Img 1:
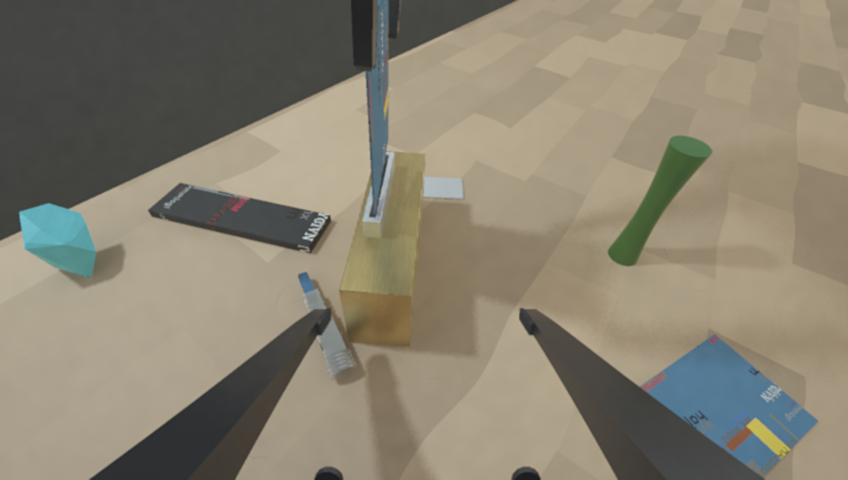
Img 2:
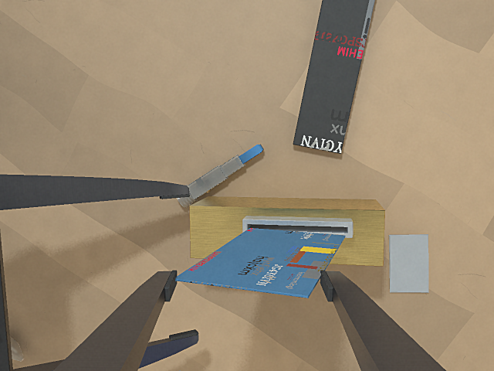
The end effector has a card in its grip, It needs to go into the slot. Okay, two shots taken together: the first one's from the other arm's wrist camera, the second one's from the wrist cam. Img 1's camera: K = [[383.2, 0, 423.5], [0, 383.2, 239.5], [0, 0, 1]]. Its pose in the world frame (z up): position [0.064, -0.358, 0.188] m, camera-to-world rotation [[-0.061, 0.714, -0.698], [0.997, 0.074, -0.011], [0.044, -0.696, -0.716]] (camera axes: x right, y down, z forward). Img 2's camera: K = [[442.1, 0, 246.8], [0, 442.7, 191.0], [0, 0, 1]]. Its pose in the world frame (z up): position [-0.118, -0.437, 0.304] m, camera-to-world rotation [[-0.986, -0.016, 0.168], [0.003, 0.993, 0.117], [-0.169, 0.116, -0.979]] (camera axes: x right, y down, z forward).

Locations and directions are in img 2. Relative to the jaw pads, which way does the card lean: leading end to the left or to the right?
Right
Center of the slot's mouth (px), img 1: (380, 182)
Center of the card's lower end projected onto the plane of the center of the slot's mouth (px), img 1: (381, 182)
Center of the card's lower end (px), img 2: (295, 232)
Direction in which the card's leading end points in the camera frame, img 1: [-0.08, 0.54, 0.84]
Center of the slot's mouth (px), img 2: (296, 228)
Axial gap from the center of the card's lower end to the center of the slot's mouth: 5.4 mm
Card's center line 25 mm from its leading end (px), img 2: (283, 244)
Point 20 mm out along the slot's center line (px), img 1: (378, 151)
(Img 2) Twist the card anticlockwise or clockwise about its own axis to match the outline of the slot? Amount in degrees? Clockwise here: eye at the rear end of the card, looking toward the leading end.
0.0°
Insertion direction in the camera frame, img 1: [-0.04, 0.70, 0.72]
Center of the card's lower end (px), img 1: (381, 174)
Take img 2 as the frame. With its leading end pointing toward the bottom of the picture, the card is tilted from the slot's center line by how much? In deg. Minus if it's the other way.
-2.7
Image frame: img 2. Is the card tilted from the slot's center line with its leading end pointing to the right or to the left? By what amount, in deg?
11.2° right
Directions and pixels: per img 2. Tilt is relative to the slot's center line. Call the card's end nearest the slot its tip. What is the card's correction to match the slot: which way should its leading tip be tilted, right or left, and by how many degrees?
Left, 11.2 degrees
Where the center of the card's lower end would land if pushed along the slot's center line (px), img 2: (296, 230)
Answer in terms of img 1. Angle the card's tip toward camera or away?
toward
